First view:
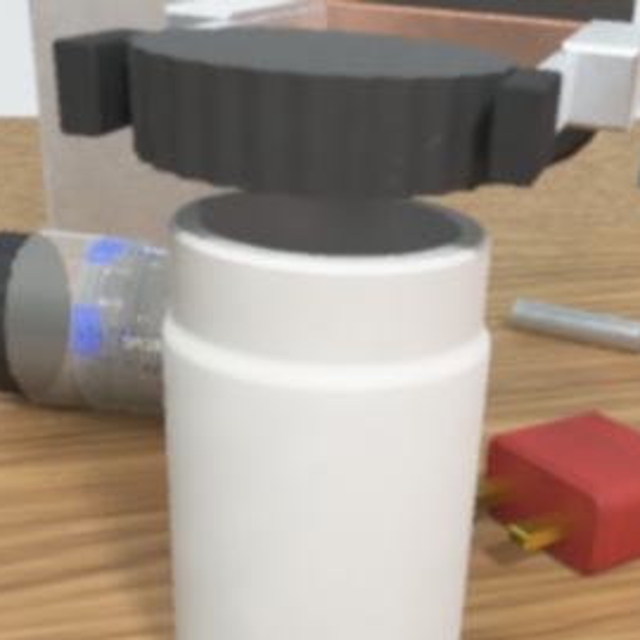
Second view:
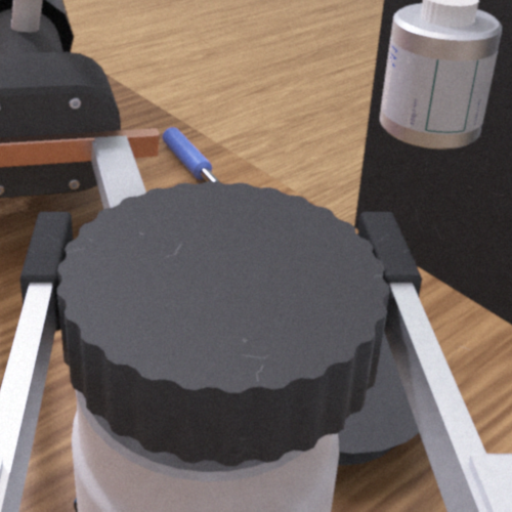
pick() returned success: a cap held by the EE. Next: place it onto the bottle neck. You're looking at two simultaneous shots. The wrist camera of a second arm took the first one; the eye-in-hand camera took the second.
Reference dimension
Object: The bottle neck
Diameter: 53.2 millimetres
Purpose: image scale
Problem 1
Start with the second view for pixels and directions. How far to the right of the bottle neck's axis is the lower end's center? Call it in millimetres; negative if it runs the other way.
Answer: 2.4
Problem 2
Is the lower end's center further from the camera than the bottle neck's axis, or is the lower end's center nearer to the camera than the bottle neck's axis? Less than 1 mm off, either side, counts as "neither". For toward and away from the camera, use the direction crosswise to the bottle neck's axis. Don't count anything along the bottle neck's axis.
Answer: Nearer
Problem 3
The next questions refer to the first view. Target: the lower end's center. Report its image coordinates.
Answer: (323, 156)
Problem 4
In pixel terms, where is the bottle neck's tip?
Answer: (331, 221)
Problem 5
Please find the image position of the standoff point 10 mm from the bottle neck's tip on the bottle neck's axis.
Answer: (333, 158)
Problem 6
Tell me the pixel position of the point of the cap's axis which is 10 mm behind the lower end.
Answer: (325, 90)
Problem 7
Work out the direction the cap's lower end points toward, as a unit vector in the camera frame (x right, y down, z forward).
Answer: [-0.06, 0.86, 0.51]
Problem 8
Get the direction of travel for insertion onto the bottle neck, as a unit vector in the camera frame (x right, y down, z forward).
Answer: [-0.06, 0.86, 0.51]
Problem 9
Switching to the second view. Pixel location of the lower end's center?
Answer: (219, 332)
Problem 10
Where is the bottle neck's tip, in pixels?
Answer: (206, 362)
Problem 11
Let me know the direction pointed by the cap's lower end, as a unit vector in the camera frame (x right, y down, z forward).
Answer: [0.00, 0.89, 0.45]
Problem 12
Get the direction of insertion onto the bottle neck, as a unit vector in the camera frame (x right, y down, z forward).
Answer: [0.00, 0.89, 0.45]
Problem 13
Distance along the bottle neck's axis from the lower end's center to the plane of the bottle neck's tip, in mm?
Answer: 9.7 mm
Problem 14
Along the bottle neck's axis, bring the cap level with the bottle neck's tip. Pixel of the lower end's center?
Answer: (217, 369)
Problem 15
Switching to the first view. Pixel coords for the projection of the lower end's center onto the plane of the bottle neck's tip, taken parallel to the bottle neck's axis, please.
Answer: (321, 217)
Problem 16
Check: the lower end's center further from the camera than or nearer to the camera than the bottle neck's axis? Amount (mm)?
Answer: 2.6 mm further
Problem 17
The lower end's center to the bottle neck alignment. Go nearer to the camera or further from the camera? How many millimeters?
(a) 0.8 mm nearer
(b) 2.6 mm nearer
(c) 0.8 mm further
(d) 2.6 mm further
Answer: b
